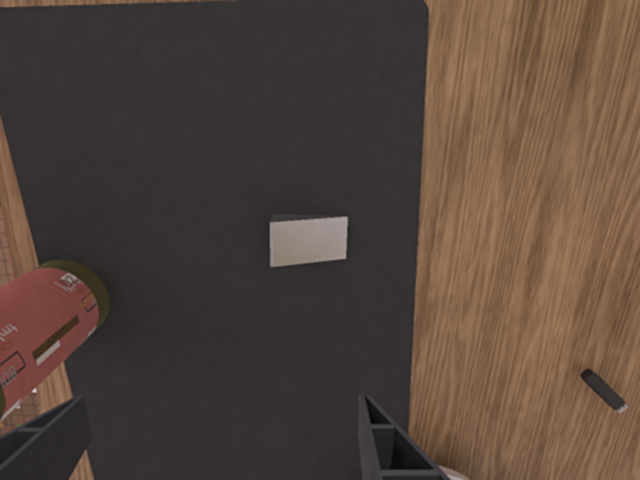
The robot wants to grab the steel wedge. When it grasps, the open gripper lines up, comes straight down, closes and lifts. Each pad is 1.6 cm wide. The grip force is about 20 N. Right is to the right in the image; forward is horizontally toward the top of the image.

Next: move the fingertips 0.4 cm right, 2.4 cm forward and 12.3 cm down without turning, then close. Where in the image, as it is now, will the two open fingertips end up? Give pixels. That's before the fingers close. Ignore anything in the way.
(200, 235) and (347, 234)

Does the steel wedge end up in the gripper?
No.
